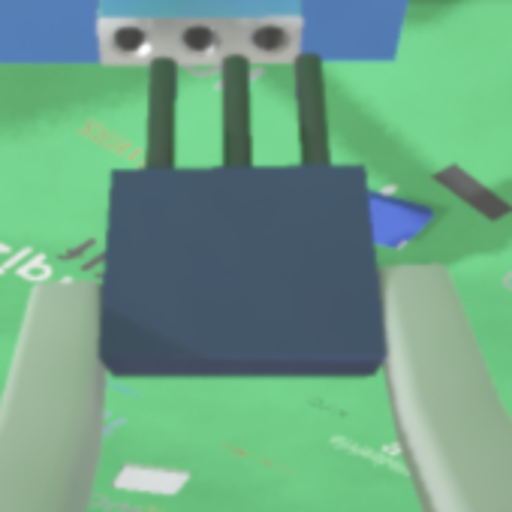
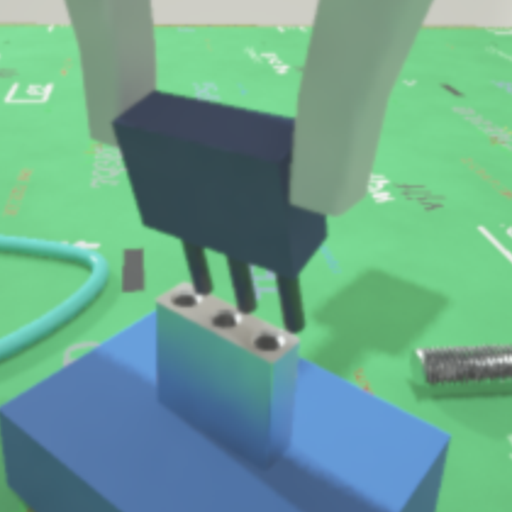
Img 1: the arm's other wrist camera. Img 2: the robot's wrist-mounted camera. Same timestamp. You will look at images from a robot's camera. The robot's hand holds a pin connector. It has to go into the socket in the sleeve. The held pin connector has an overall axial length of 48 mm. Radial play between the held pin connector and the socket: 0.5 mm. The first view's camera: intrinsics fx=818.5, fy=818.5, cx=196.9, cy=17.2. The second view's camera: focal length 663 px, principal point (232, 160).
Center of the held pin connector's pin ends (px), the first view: (235, 61)
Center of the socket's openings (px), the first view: (199, 41)
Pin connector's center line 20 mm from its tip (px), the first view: (237, 173)
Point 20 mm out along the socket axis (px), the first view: (201, 127)
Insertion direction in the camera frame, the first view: [-0.01, -0.64, 0.77]
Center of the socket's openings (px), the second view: (224, 318)
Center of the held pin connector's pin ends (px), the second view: (247, 306)
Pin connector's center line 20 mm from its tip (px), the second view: (232, 237)
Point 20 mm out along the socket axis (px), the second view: (227, 241)
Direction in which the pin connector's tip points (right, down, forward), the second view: [0.16, 0.82, 0.55]
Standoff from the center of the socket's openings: 5.7 mm
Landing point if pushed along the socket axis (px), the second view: (246, 328)
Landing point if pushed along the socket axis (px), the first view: (233, 38)

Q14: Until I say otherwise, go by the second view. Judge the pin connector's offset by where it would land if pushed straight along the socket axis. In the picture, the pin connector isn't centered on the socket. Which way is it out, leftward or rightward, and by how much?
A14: Rightward, 4.9 mm

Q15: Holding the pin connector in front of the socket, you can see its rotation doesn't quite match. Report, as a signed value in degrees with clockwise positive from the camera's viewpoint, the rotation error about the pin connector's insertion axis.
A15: -4 degrees

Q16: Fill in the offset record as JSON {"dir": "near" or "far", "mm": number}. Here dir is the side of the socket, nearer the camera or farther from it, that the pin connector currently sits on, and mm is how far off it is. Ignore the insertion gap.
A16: {"dir": "near", "mm": 3.1}

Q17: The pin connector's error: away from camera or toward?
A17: Toward the camera.

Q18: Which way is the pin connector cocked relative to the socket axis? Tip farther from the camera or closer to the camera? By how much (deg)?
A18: 12° farther

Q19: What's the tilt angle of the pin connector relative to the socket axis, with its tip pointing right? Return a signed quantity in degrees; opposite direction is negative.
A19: 10

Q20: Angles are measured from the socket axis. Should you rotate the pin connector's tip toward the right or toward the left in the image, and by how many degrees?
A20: Toward the left, 10°

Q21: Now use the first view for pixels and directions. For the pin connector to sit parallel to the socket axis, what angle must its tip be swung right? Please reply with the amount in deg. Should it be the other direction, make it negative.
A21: -2

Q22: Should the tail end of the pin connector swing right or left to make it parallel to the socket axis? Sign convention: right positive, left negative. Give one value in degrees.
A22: 2
